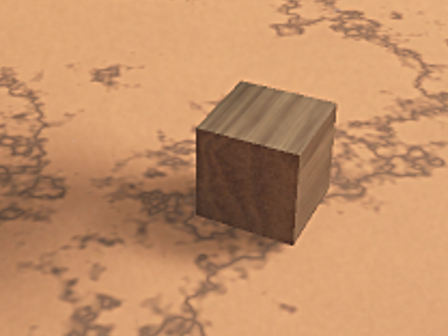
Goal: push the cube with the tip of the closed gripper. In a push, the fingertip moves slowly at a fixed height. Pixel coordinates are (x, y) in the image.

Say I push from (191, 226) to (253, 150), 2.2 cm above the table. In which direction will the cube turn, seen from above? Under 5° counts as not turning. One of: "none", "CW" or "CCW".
none
